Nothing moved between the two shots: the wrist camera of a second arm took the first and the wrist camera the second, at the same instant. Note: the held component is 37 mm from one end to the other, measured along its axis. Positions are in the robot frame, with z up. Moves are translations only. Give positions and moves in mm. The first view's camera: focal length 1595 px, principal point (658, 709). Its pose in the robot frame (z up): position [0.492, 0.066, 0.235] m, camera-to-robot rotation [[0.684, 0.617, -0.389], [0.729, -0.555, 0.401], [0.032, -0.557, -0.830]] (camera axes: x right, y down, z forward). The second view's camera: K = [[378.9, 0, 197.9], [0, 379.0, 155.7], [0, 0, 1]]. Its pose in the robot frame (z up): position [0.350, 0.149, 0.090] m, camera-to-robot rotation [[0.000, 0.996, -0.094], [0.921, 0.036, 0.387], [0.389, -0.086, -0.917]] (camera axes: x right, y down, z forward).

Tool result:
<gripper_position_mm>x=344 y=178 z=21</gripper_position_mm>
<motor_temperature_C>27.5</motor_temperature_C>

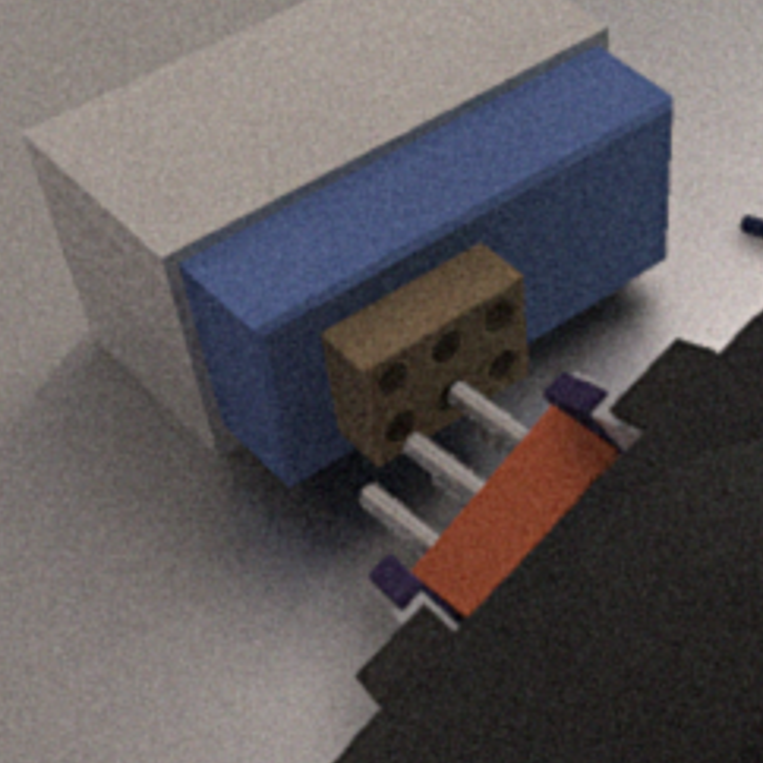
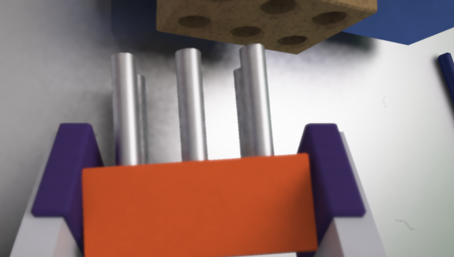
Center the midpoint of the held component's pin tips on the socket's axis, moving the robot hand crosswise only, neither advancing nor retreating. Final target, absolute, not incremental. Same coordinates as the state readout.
x=344 y=191 z=28

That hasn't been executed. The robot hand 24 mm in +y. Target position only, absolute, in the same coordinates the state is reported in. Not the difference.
x=344 y=202 z=21
